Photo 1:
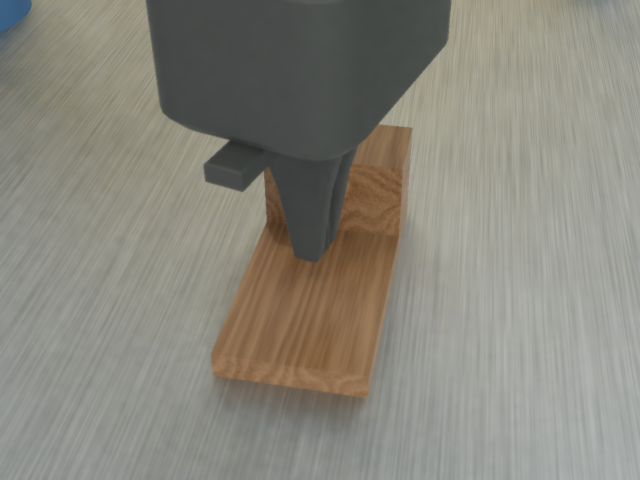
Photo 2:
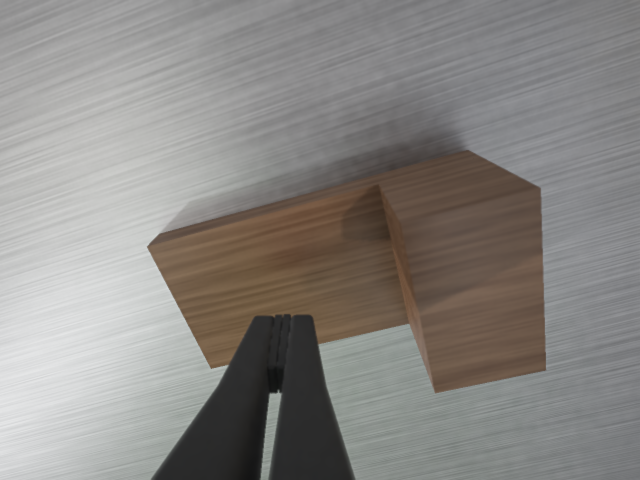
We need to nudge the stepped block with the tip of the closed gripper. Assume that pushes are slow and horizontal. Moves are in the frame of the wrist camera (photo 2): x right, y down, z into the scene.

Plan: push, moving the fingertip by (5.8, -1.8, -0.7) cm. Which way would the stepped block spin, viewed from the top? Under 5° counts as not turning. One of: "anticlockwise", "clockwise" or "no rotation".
no rotation

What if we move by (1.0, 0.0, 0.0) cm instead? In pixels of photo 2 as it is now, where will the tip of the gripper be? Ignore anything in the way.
(319, 325)

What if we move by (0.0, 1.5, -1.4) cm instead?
(278, 402)

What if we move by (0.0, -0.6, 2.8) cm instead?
(291, 290)

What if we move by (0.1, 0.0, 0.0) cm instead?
(288, 325)

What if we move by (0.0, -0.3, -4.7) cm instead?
(253, 376)

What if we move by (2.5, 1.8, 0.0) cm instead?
(374, 391)
